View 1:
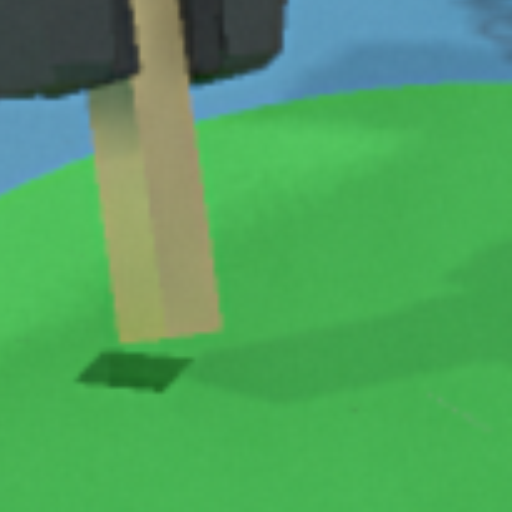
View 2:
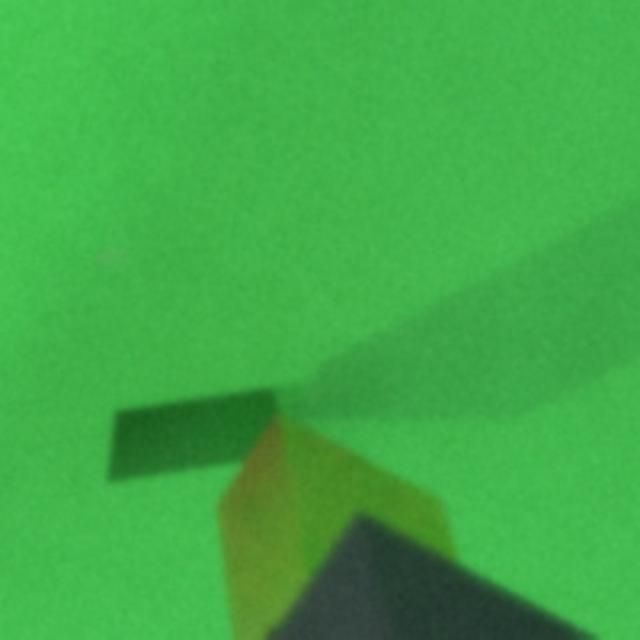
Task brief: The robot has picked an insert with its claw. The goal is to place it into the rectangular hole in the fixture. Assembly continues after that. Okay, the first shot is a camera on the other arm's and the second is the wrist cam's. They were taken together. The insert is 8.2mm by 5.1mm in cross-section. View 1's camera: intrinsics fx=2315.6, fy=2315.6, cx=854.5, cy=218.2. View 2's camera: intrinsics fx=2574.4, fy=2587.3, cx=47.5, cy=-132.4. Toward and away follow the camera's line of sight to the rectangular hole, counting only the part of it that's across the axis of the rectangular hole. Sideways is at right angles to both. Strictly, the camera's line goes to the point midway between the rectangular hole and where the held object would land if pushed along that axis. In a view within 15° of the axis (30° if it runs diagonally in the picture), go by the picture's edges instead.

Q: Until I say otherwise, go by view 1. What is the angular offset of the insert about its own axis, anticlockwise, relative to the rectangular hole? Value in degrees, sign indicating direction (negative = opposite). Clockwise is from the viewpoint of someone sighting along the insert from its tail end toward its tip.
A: -30

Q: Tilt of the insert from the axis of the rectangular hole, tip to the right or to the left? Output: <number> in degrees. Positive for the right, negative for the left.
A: -4

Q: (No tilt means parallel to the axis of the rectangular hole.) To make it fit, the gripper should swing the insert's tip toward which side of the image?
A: Right

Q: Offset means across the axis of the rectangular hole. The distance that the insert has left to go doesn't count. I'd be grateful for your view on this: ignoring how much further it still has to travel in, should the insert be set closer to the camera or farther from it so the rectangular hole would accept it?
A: farther

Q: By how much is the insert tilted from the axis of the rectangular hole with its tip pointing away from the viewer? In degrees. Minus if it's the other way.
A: -29

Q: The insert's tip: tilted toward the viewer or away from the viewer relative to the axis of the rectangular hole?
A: toward

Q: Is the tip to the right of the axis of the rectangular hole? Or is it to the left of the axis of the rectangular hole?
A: right
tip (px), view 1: (170, 336)
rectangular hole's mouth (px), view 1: (133, 370)
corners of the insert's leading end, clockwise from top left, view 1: (119, 343), (174, 335), (222, 330), (167, 338)
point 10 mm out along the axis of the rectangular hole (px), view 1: (112, 269)
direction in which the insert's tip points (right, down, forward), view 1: [0.13, 0.99, 0.00]
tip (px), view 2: (329, 501)
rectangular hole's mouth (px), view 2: (205, 433)
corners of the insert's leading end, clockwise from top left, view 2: (278, 411), (442, 499), (378, 589), (216, 504)
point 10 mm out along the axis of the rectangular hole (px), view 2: (267, 637)
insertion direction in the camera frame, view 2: [-0.21, -0.67, 0.71]
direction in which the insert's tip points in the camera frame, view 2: [0.00, -0.29, 0.96]
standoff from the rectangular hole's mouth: 4.1 mm
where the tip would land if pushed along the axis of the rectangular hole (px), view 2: (302, 422)
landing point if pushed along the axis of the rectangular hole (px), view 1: (178, 377)
